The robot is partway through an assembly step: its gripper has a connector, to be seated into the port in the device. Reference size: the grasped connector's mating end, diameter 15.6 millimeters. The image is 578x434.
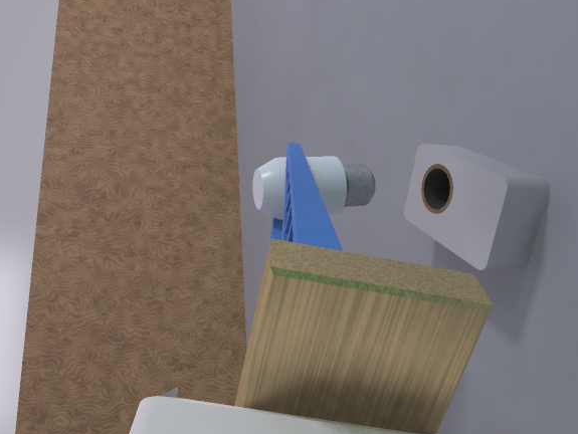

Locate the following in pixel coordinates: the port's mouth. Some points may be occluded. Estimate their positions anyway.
[436, 188]
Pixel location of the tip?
[368, 184]
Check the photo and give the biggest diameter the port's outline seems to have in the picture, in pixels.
41 px
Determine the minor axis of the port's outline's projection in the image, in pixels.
26 px
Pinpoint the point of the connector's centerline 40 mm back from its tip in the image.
[265, 188]
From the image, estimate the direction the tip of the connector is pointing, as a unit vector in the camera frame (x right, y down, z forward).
[0.95, -0.03, 0.31]
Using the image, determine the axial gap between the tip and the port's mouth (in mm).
29.4 mm
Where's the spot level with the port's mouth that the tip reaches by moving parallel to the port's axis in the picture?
[434, 187]
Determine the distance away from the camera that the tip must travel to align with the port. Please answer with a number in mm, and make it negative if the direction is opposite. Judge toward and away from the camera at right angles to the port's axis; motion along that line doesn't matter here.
-1.5
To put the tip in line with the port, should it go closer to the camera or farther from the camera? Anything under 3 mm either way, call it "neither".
neither
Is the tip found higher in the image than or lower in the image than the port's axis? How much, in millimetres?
higher, 0.5 mm
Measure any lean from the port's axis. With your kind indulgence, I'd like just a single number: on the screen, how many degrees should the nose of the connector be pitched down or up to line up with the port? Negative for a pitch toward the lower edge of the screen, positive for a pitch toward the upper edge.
-5°
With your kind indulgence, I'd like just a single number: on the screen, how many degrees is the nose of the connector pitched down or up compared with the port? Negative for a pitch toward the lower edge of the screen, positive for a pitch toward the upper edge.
+5°
